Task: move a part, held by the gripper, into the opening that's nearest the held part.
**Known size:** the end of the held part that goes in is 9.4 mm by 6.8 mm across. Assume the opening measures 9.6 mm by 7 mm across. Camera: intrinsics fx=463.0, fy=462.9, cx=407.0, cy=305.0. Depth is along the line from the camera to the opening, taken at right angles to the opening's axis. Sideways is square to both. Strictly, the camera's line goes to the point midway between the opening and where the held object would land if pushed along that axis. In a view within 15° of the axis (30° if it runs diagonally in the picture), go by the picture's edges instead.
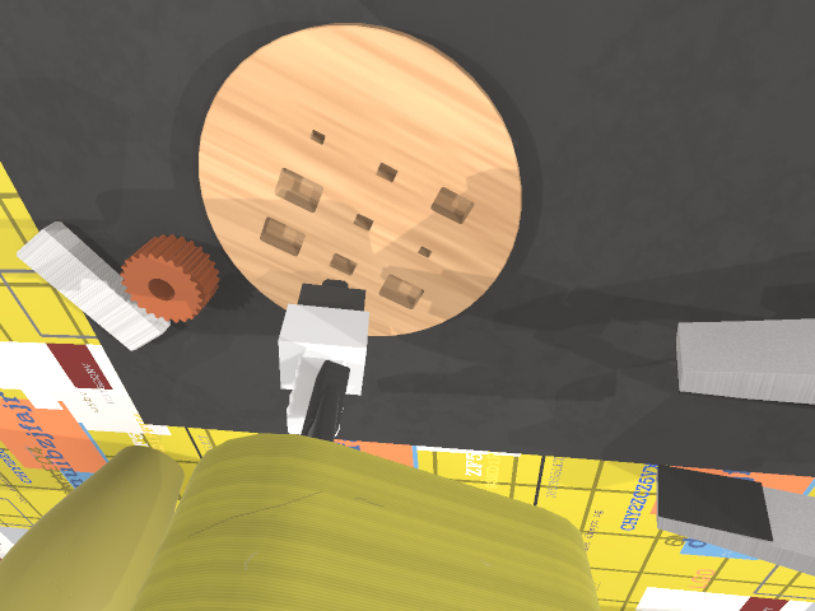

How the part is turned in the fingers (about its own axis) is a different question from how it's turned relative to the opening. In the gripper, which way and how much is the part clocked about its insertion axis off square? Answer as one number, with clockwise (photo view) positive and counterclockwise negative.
-17°
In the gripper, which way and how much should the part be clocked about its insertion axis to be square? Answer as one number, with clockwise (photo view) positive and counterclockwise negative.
17°
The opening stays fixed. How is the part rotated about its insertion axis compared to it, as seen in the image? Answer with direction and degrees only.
counterclockwise 17 degrees
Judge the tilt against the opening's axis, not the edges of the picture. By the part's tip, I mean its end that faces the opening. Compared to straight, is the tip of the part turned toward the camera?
Yes
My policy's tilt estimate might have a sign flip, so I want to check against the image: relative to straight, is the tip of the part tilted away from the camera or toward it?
The tip is tilted toward the camera.
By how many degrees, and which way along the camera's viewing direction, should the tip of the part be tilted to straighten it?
2° away from the camera
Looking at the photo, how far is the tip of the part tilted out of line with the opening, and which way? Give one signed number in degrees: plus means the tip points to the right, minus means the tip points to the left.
-9°
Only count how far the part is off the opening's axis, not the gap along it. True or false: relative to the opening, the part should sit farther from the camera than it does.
True
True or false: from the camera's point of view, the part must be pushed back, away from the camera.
True
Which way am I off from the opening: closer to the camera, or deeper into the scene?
Closer to the camera.
